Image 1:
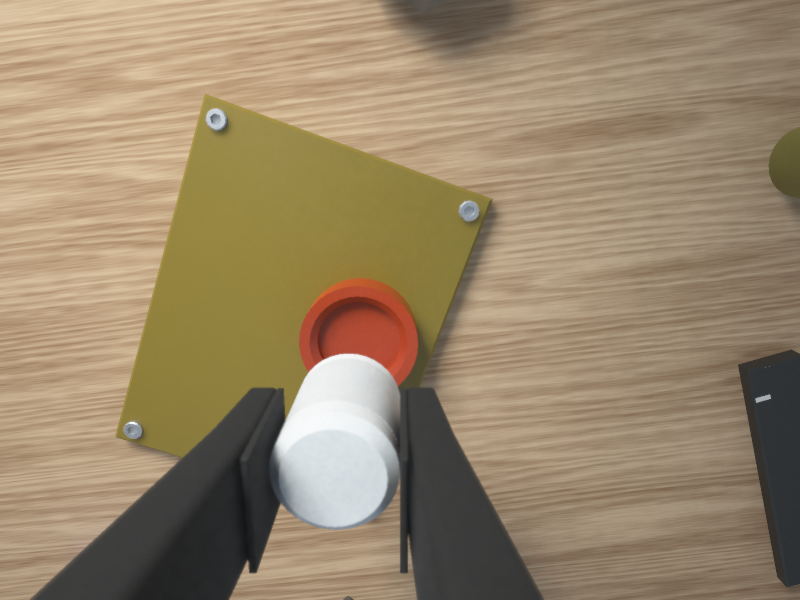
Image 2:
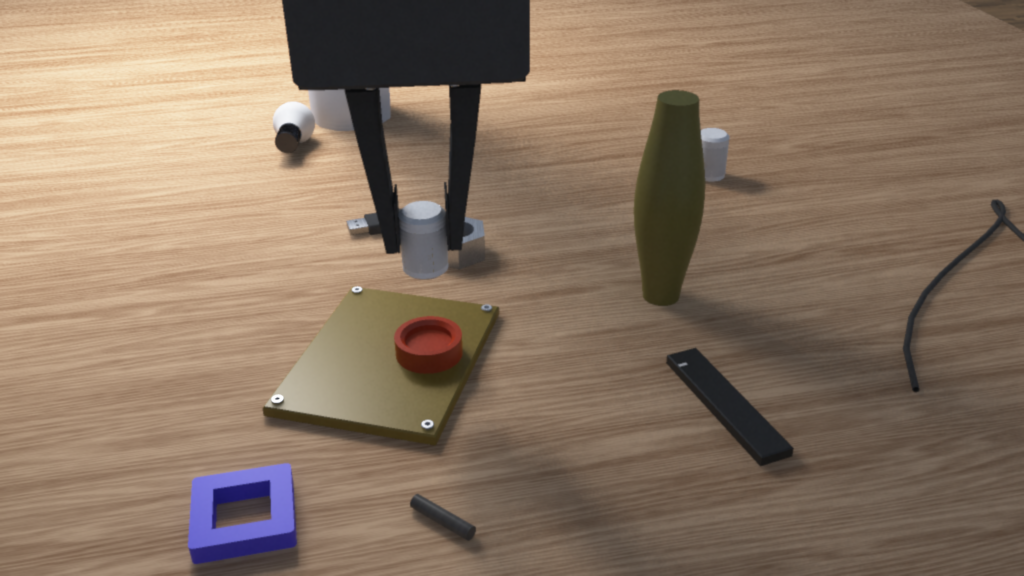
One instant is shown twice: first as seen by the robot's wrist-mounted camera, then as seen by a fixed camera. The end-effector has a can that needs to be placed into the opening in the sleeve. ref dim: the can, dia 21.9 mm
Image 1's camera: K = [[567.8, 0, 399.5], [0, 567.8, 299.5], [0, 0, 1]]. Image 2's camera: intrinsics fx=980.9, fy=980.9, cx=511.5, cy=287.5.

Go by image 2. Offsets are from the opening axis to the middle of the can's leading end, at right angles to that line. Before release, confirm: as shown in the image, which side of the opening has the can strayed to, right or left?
Right
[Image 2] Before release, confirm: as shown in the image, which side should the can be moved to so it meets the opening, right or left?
Left
